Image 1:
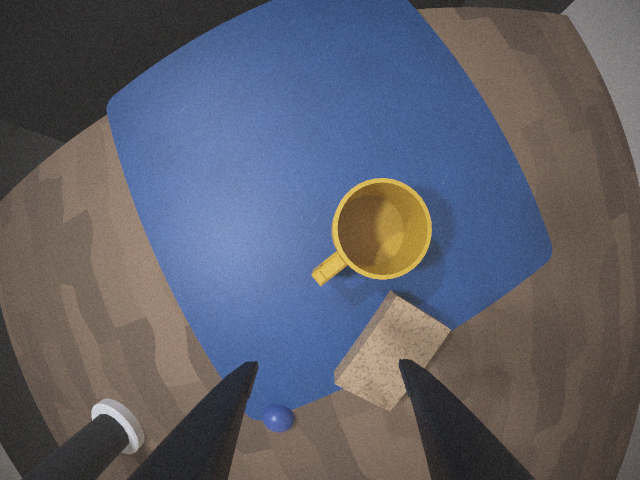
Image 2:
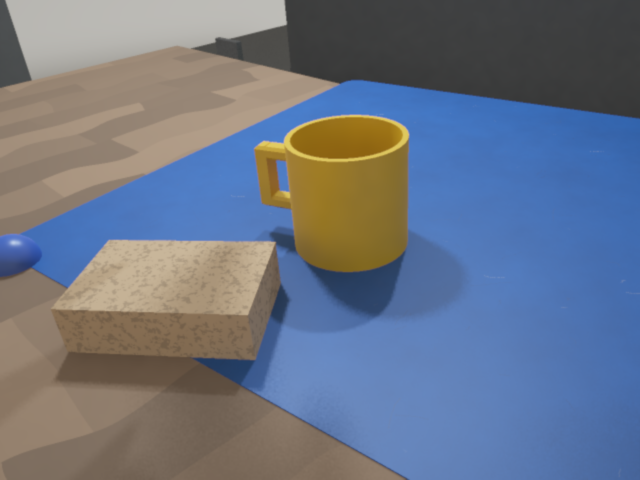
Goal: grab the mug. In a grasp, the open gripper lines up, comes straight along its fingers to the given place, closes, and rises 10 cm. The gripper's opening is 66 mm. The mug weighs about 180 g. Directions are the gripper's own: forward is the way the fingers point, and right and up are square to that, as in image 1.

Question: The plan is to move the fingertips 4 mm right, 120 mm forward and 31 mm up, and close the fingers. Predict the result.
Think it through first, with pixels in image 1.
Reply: Open fingertips: [290, 235] and [372, 233]
Their height above the table: 60 mm
Way in: clear.
The fingers overlap it by 17 mm from their tips.
Width at the pads: 4 mm
Once gripped, the pads press on it head-on.
Weight: about 180 g
Center of mass: [369, 234]
The pads can hold that.
Answer: It's held firmly, and lifts cleanly.
